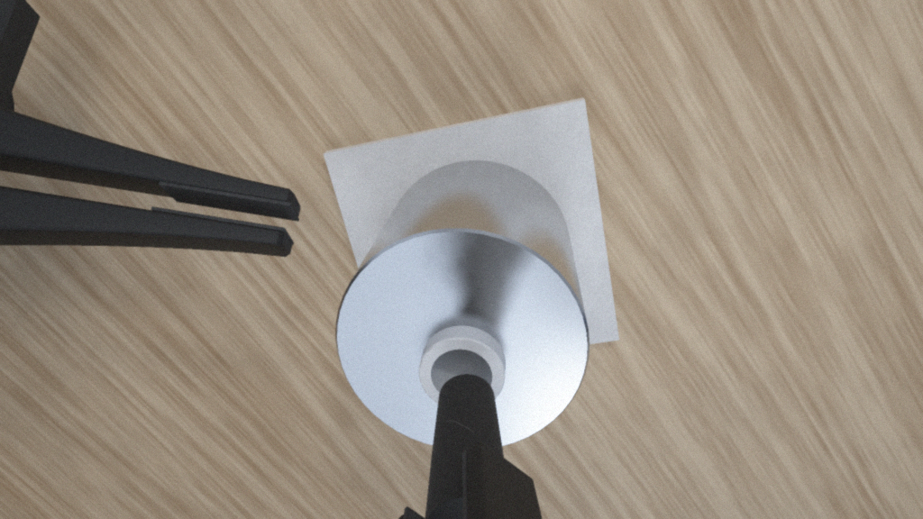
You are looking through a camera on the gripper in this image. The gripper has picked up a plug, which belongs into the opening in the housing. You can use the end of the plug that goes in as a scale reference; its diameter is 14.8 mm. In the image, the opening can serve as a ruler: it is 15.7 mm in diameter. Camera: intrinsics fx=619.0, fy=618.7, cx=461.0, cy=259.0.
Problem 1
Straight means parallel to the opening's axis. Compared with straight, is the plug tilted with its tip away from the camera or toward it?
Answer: It's tilted with its tip away from the camera.
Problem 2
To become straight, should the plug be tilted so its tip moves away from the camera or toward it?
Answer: It should be tilted so its tip moves toward the camera.
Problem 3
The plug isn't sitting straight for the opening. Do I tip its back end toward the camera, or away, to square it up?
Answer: Away
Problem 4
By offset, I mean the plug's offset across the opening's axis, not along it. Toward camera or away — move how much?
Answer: 0.8 mm away from the camera.
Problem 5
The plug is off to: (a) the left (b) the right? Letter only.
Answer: b
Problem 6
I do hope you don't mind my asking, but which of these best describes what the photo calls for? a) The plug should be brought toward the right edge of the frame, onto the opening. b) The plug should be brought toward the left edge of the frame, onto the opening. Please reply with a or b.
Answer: b
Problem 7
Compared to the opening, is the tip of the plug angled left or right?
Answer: Left.
